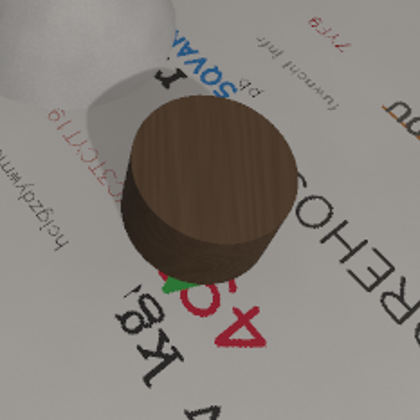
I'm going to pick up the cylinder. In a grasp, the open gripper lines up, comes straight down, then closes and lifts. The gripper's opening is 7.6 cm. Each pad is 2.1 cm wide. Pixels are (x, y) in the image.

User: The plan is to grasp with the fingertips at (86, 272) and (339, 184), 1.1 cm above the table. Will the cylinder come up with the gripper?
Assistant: Yes
